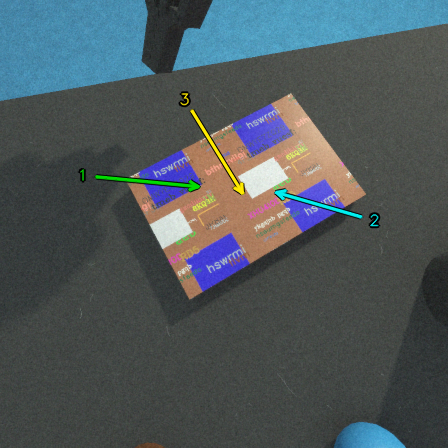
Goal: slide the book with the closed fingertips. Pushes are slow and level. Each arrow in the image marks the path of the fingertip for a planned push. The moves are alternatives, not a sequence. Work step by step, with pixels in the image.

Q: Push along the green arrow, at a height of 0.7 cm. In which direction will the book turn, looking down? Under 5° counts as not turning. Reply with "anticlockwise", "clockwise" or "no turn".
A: Center of mass: (244, 190)
Path: (96, 176) to (198, 186)
Looking along the push, its line passes 0.1 cm left of the center of mass.
The fingertip meets that side 54° from head-on, so it slides along it, and the force ends up right of the center of mass.
That turns it counterclockwise.
Answer: anticlockwise

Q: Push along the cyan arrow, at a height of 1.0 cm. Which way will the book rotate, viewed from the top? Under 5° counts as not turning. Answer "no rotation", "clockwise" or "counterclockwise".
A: Center of mass: (244, 190)
Path: (360, 216) to (276, 192)
Looking along the push, its line passes 0.8 cm right of the center of mass.
Pushing on the right turns it counterclockwise.
Answer: counterclockwise
